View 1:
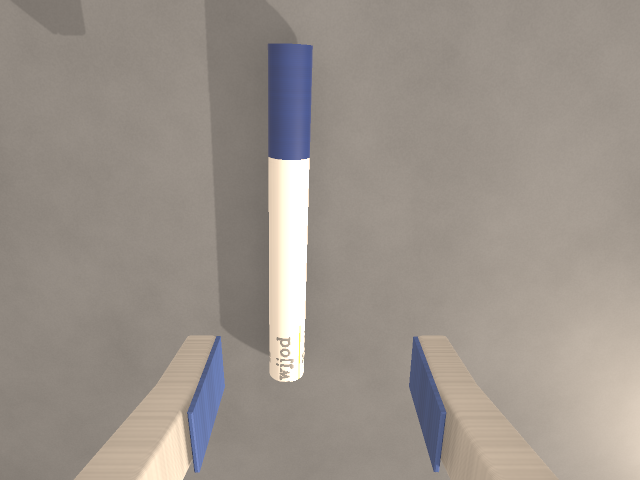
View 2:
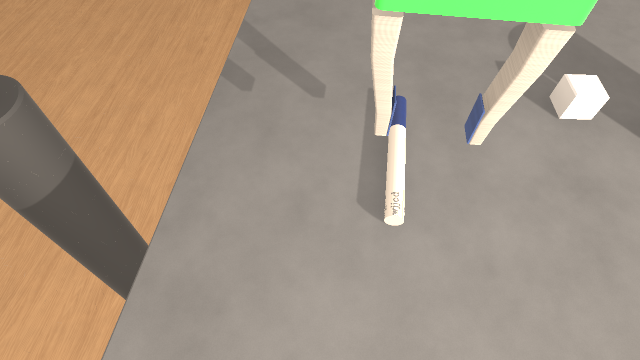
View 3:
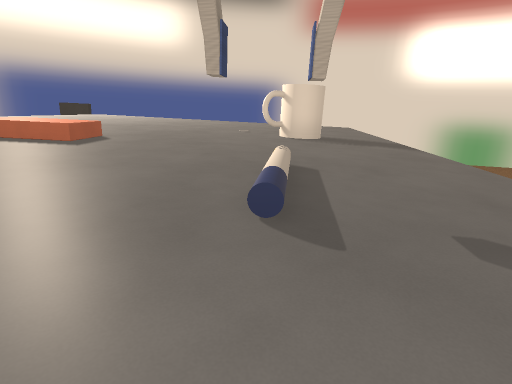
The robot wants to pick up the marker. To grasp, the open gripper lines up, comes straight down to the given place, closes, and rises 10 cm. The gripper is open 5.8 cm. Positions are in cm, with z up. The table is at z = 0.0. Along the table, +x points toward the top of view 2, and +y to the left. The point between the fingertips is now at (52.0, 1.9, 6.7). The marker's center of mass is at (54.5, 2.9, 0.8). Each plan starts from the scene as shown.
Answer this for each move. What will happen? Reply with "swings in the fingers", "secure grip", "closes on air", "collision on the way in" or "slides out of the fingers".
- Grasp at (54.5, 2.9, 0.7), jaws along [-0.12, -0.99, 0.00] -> secure grip
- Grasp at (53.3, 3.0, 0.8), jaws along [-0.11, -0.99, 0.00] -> secure grip
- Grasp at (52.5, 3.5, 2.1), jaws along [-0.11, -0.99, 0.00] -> closes on air
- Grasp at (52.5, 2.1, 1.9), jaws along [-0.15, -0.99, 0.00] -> closes on air
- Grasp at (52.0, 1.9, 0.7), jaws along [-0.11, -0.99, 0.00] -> secure grip
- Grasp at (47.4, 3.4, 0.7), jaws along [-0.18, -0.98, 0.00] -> secure grip
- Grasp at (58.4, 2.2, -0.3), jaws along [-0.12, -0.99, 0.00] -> collision on the way in
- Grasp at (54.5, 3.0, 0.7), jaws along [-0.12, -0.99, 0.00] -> secure grip
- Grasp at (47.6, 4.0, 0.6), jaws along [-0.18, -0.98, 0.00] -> secure grip
